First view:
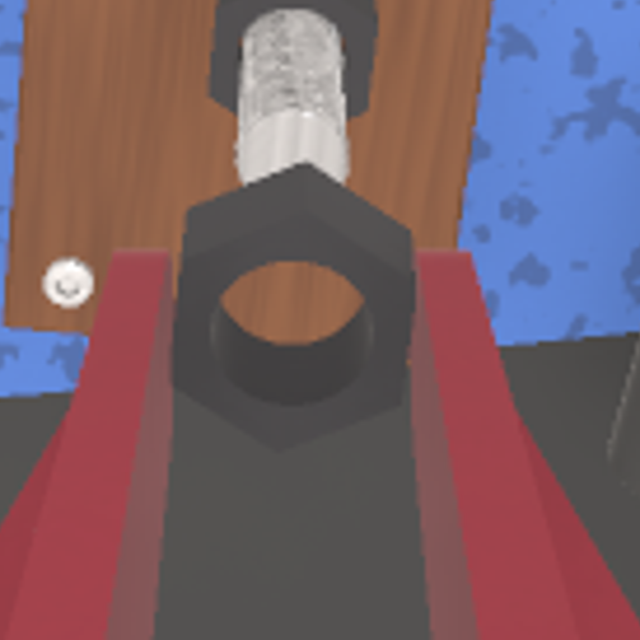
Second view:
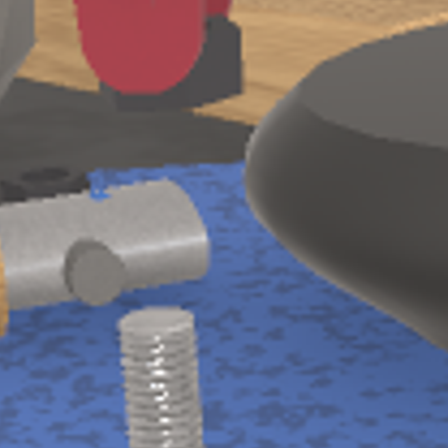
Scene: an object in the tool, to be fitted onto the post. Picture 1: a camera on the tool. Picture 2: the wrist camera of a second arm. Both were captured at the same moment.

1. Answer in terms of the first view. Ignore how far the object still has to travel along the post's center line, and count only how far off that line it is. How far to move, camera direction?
3.4 mm away from the camera.

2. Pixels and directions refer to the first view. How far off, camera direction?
3.4 mm too close to the camera.

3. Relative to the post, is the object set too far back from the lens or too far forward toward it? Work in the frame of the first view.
Too far forward toward the lens, 3.4 mm.
